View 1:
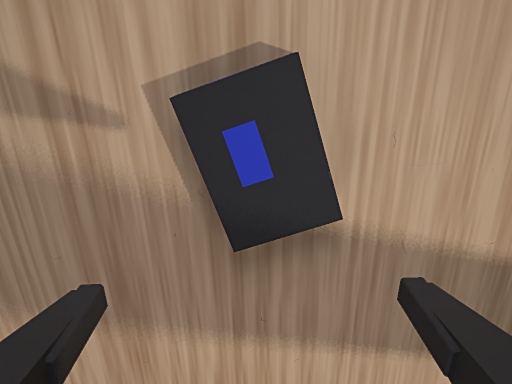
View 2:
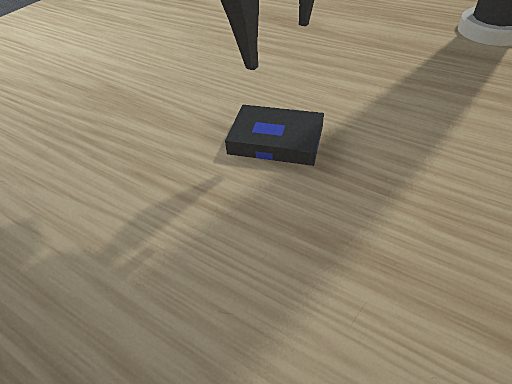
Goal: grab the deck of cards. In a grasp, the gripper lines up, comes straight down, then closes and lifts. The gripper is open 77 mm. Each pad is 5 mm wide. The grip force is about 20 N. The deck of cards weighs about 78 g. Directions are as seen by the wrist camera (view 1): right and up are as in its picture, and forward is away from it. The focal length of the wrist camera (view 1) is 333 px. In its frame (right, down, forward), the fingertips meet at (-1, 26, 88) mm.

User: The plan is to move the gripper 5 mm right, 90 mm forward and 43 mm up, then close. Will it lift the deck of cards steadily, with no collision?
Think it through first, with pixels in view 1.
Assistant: Open fingertips: (191, 162) and (335, 159)
Their height above the table: 8 mm
Way in: clear.
The fingers overlap it by 10 mm from their tips.
Width at the pads: 67 mm
Once gripped, the pads press on it about 20° from head-on.
Weight: about 78 g
Center of mass: (261, 158), 2 mm horizontally from the middle of where it's gripped
The pads can hold that.
Answer: Yes

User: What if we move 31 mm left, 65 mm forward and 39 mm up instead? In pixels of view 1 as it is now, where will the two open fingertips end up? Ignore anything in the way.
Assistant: (102, 165) and (270, 162)
